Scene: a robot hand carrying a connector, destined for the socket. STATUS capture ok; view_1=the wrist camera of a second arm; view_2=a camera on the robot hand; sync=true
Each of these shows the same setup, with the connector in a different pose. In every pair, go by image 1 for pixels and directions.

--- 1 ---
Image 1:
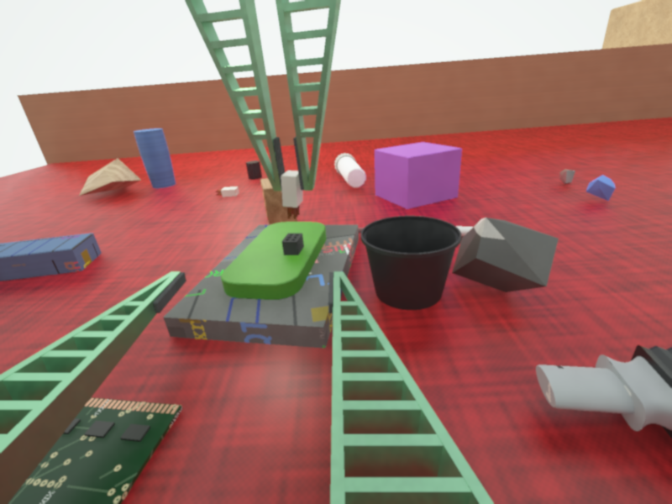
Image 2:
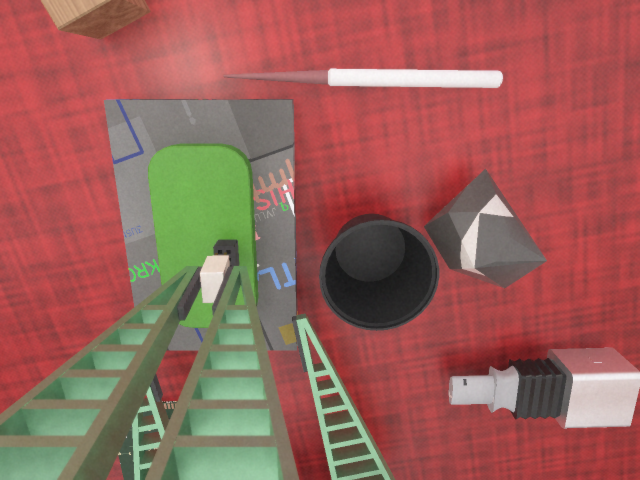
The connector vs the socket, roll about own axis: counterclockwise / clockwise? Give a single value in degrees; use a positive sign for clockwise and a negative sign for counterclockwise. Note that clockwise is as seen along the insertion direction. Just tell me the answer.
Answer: 0

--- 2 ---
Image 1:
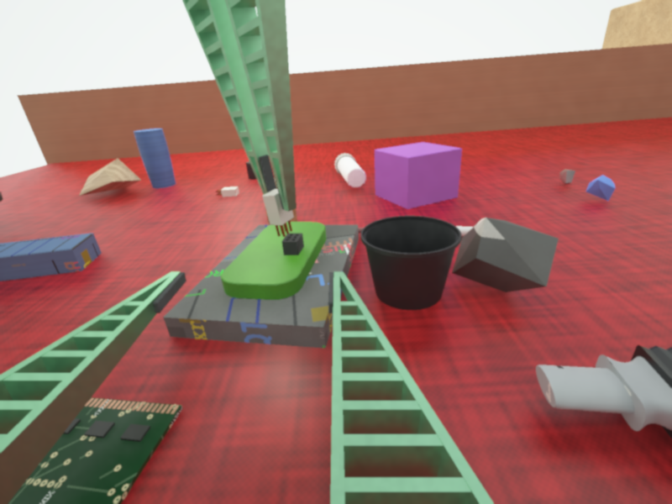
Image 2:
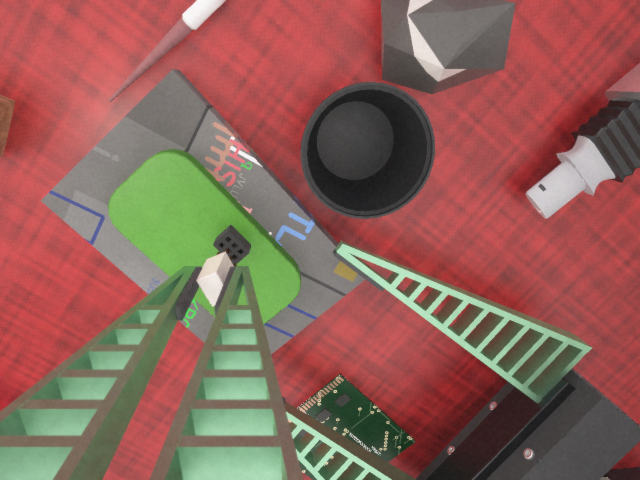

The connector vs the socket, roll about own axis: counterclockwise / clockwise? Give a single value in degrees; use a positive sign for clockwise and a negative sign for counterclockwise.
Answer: 17

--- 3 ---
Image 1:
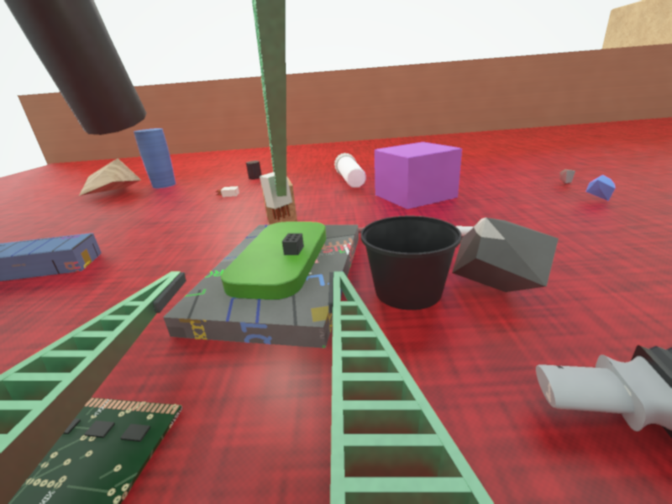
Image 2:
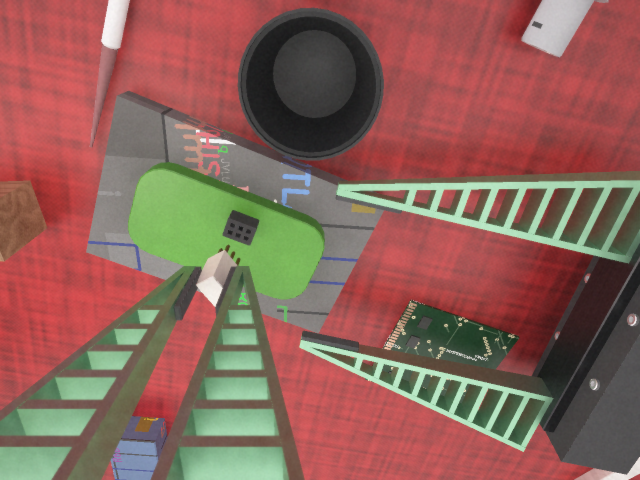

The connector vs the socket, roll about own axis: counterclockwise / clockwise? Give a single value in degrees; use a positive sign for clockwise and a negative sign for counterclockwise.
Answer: 37

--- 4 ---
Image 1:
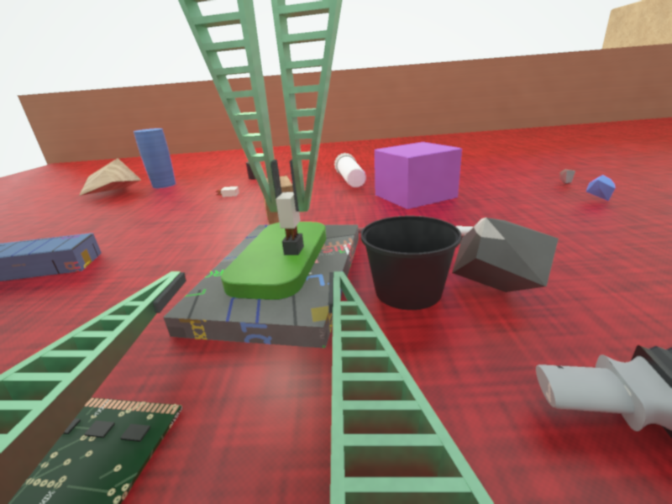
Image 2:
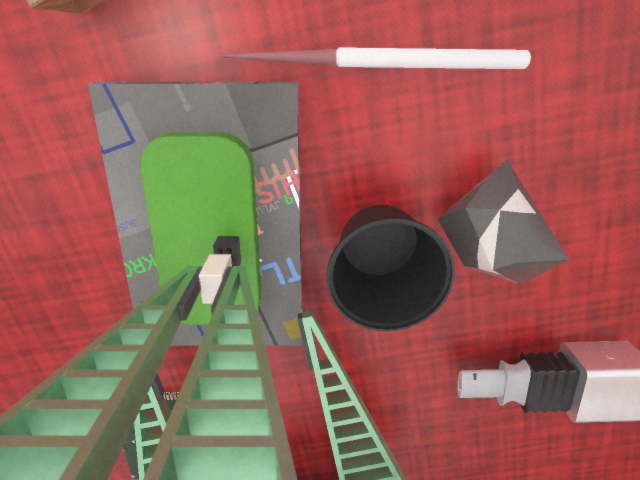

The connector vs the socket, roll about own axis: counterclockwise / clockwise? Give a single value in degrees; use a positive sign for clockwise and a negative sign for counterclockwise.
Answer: 0

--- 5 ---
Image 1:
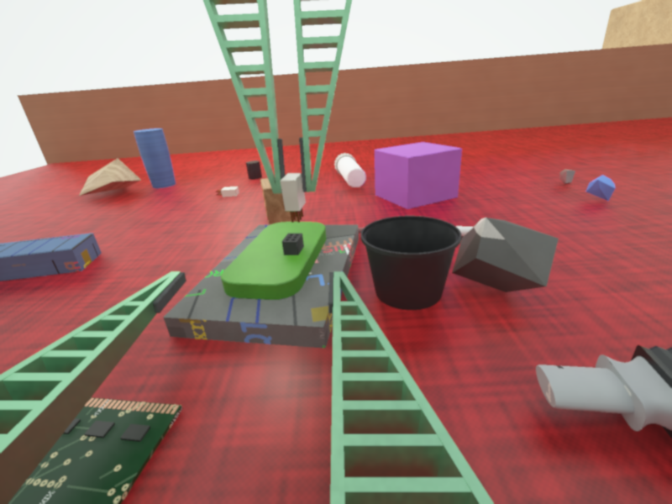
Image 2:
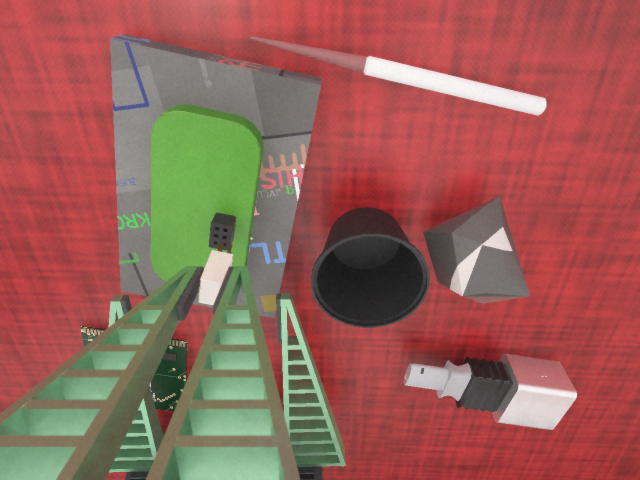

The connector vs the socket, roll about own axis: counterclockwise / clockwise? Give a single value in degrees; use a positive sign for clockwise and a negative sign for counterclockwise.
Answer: 1
